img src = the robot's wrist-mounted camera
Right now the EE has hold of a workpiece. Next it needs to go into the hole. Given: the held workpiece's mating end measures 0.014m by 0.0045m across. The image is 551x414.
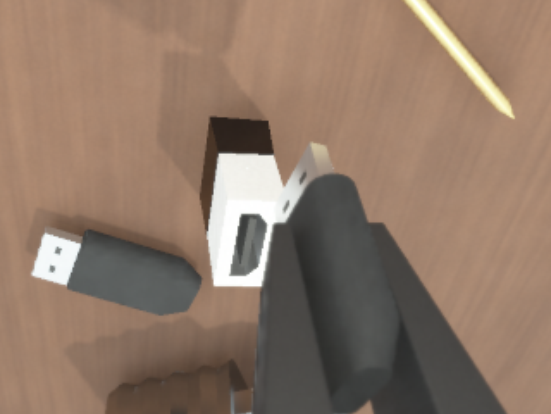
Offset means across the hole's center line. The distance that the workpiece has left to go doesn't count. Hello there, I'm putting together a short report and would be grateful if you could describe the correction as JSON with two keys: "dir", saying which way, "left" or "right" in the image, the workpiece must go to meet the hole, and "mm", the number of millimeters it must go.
{"dir": "left", "mm": 11.8}
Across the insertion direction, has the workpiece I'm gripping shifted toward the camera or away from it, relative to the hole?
It has shifted toward the camera.
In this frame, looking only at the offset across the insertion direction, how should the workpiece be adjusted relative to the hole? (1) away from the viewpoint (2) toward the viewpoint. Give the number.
1
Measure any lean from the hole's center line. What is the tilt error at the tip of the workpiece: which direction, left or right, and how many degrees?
Right, 3°
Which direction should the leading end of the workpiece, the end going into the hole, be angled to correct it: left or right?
left
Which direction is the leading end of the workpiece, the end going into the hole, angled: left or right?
right
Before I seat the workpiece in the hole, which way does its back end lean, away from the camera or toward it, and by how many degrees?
Away from the camera, by 5 degrees.
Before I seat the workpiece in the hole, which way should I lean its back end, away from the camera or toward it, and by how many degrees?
Toward the camera, by 5 degrees.
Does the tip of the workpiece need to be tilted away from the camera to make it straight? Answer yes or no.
yes
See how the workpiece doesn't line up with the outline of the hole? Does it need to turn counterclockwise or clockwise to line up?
counterclockwise
